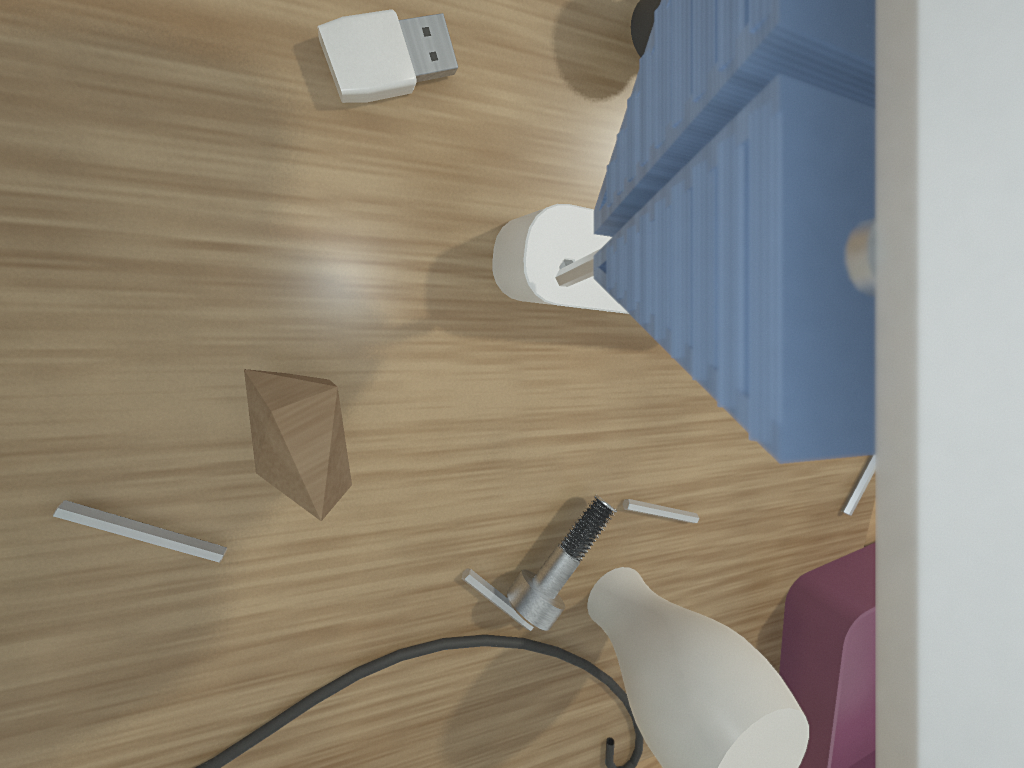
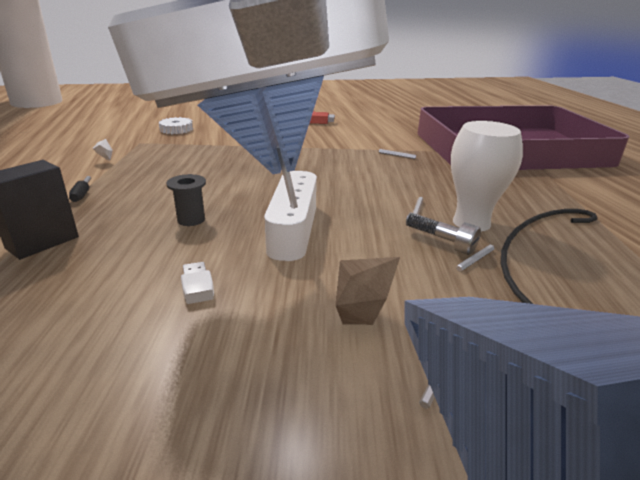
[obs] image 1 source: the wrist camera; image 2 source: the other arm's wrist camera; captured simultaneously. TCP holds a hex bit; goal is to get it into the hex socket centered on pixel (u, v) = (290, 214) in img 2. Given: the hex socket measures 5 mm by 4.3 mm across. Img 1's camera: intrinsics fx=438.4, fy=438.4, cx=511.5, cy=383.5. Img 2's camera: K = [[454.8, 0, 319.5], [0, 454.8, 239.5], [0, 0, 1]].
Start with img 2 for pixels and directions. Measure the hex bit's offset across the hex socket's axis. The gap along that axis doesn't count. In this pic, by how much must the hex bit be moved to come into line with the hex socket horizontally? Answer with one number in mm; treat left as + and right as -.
+2.5 mm
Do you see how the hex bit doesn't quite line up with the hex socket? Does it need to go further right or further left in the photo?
It needs to go further left.
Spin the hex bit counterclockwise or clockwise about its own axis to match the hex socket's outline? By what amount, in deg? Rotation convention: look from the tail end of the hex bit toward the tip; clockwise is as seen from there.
clockwise, 2.3 degrees
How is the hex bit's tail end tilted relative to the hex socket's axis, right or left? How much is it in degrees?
left, 12.3 degrees
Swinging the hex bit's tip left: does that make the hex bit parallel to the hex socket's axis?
yes
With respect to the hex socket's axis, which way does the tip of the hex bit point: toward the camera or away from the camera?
toward
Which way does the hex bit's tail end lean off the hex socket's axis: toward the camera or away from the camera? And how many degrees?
away, 1.9 degrees
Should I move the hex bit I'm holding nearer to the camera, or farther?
I should move it farther.
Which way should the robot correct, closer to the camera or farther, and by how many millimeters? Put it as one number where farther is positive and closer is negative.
+5.1 mm
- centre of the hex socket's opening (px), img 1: [568, 268]
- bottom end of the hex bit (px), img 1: [562, 278]
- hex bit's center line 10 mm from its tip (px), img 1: [584, 268]
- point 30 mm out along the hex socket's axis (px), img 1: [639, 264]
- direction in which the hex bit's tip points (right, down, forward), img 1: [-0.37, 0.00, 0.93]
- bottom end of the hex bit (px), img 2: [294, 207]
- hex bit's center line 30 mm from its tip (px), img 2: [283, 159]
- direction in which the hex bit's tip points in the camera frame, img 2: [0.19, 0.86, 0.47]
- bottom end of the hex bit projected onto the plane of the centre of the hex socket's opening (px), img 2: [294, 218]
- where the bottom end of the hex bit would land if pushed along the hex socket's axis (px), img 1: [550, 278]
